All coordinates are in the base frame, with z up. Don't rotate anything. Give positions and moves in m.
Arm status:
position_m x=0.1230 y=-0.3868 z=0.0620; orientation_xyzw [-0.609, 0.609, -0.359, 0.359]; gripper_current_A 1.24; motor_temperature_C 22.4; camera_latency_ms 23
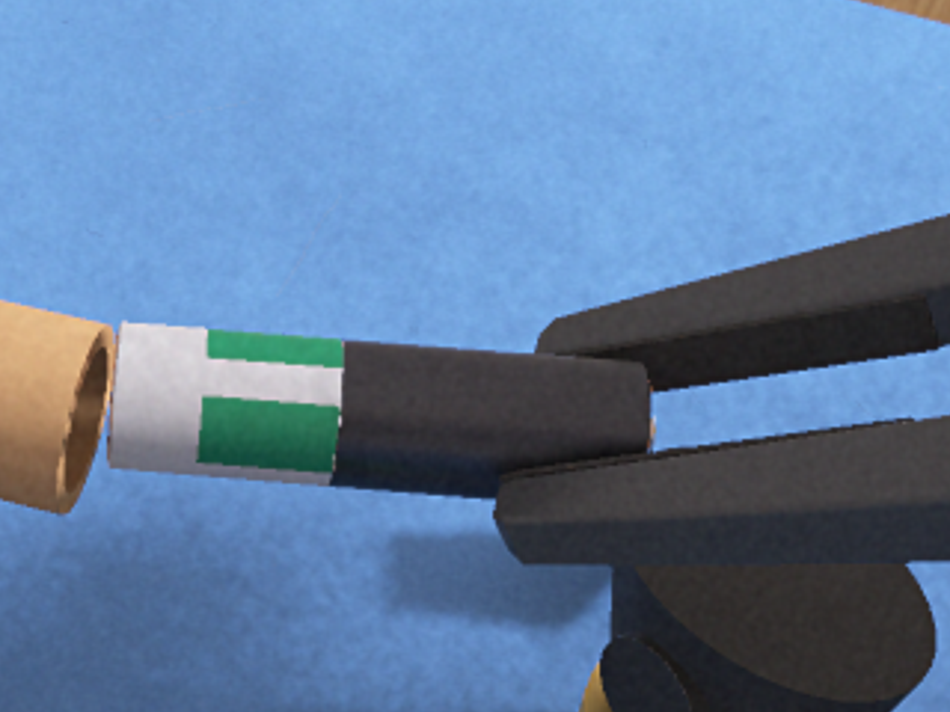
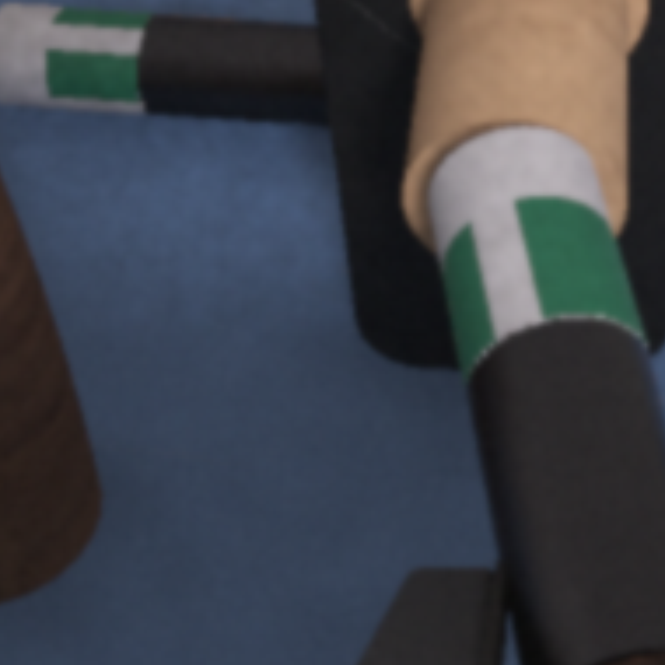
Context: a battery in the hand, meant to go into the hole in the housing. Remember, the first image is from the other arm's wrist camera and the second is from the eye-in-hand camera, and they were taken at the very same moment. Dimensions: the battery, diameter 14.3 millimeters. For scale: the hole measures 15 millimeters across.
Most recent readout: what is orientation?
[-0.609, 0.609, -0.359, 0.359]

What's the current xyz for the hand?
x=0.1230 y=-0.3868 z=0.0620
